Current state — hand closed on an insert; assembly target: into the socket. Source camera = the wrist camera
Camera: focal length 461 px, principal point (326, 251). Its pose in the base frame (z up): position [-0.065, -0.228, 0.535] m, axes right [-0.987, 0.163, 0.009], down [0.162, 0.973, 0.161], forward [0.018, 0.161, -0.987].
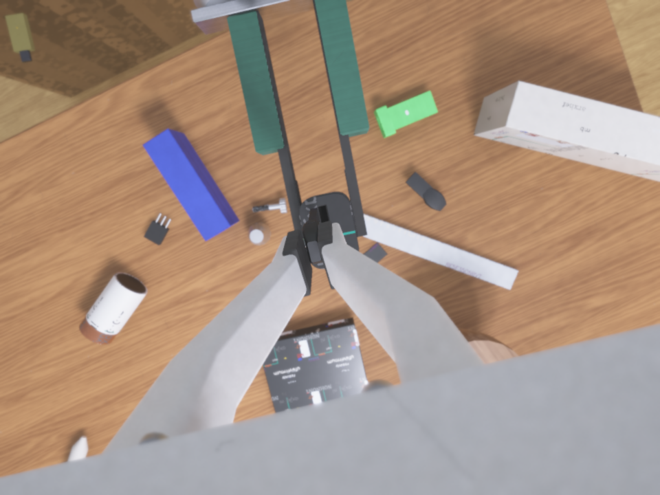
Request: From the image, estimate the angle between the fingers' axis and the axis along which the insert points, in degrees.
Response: 0°
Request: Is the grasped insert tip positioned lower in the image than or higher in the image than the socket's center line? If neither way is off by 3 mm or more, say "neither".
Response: neither
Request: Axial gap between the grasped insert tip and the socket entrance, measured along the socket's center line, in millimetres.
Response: Unclear from nearly end-on: about 0 to 14 mm. A side view would help.
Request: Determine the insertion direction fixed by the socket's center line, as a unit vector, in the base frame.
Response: [-0.05, 0.01, -1.00]
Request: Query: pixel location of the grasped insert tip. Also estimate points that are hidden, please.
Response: (316, 221)
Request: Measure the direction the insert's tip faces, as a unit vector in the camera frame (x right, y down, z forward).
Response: [0.00, -0.34, 0.94]
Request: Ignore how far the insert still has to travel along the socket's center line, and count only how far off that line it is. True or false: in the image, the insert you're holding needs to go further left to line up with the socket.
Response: False
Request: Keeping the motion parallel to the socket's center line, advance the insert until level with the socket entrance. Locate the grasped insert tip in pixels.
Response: (317, 219)
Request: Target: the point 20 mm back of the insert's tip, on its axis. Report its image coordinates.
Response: (315, 234)
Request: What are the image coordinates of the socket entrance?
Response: (324, 219)
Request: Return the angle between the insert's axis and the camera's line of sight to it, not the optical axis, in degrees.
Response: 16°
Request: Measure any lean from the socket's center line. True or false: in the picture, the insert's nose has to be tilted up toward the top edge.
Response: False
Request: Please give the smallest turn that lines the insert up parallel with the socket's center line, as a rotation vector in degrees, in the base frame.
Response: [11, 1, -1]
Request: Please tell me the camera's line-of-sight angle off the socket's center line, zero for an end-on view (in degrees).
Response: 6°
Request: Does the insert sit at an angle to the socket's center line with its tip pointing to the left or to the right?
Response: left
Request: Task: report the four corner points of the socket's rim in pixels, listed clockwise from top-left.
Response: (318, 206), (325, 205), (331, 232), (323, 233)
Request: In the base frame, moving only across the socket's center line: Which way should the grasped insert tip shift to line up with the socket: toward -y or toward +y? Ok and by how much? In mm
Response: +y, 1 mm
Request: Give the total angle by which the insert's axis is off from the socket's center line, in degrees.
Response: 11°
